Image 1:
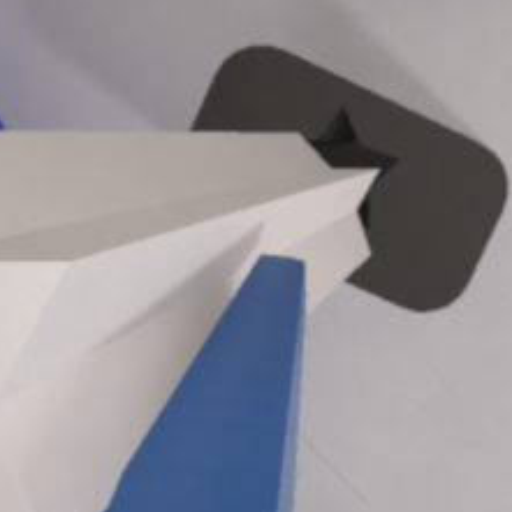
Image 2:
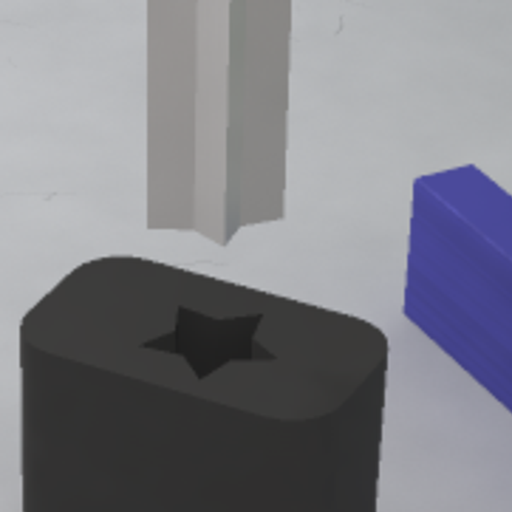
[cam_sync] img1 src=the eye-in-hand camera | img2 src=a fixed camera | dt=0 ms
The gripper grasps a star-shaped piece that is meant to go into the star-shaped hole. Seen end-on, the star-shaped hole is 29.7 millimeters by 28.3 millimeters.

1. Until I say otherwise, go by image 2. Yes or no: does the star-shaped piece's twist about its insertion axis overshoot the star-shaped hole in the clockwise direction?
No

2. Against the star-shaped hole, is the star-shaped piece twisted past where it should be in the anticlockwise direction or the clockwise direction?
anticlockwise

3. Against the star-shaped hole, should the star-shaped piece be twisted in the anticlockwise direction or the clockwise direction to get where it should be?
clockwise

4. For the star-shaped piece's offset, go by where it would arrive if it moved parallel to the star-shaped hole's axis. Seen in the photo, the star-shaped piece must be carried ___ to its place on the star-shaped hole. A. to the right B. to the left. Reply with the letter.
A

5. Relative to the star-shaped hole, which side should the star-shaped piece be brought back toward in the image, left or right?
Right

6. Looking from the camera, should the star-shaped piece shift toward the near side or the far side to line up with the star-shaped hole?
Near side

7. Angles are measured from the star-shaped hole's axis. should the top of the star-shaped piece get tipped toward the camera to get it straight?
yes

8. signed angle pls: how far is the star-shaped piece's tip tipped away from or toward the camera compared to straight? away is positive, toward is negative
-2°
